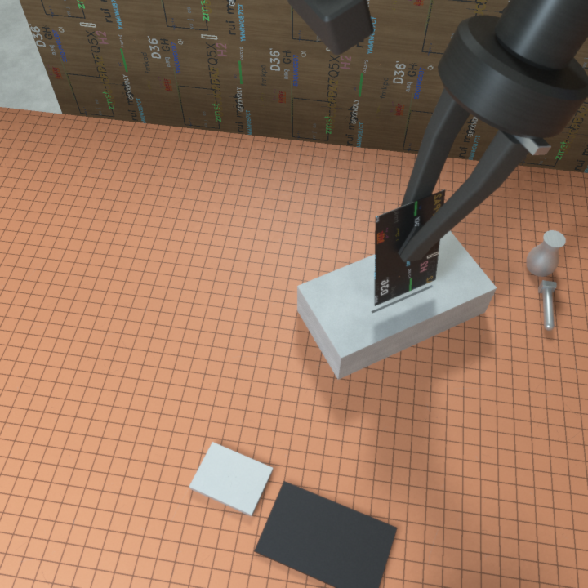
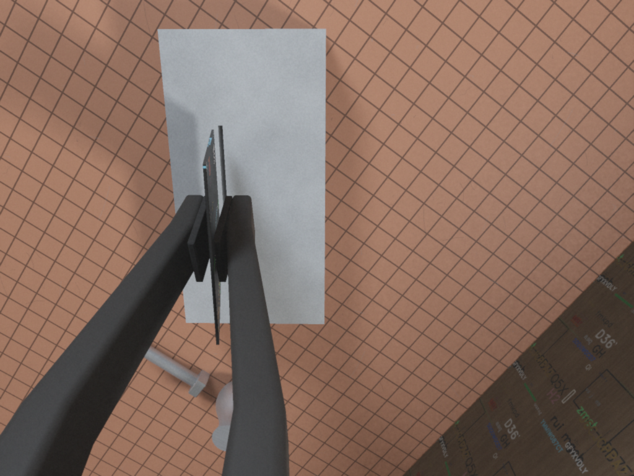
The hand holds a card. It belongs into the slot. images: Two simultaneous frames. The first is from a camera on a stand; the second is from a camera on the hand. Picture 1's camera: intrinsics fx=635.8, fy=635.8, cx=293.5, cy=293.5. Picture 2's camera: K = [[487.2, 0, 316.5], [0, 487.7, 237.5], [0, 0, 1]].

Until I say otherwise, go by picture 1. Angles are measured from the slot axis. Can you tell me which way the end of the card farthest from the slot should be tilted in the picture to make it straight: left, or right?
Right
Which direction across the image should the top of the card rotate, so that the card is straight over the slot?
Right
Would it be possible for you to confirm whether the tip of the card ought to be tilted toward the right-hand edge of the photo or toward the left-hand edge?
It ought to be tilted toward the left-hand edge.
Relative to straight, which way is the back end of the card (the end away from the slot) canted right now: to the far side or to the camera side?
Far side
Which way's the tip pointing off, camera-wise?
Toward the camera.
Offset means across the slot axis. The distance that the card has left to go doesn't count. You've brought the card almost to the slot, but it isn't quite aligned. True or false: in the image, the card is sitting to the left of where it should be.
False
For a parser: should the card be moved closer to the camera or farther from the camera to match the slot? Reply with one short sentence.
It should be moved farther from the camera.
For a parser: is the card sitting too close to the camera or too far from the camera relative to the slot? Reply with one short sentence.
It is too close to the camera.
